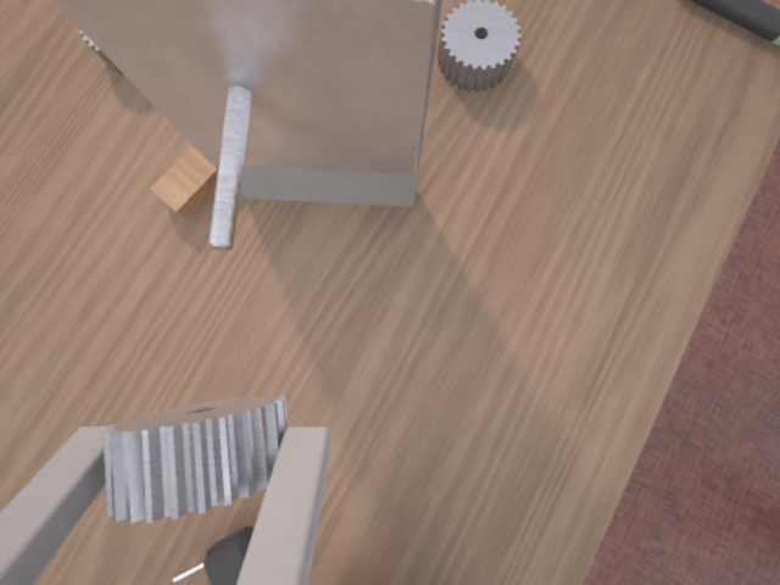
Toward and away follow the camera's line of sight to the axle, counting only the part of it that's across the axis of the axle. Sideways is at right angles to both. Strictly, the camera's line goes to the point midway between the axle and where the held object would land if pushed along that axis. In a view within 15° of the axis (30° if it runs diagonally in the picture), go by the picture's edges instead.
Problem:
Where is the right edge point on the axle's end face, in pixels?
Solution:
[230, 250]
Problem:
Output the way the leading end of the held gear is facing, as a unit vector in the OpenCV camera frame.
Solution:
[-0.13, -0.99, 0.11]
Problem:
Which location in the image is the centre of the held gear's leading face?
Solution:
[202, 410]
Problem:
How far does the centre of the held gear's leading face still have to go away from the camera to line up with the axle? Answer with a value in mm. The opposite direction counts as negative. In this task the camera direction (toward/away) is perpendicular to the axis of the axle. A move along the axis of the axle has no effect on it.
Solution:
3
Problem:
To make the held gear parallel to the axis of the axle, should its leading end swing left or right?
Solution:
right
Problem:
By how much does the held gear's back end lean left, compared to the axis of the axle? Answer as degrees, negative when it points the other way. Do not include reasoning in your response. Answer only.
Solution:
-11
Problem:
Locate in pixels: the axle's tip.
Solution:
[220, 248]
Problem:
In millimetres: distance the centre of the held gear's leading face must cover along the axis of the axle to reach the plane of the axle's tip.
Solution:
49 mm
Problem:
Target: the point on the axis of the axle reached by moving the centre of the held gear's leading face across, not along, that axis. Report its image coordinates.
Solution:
[199, 408]
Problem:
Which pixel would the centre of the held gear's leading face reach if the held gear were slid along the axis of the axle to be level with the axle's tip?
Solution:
[222, 247]
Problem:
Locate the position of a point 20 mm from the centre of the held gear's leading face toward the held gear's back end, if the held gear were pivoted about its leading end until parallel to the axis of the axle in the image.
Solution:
[192, 482]
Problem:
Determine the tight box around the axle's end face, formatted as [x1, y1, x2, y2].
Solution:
[210, 246, 230, 251]
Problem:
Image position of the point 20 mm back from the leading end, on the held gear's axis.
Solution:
[207, 481]
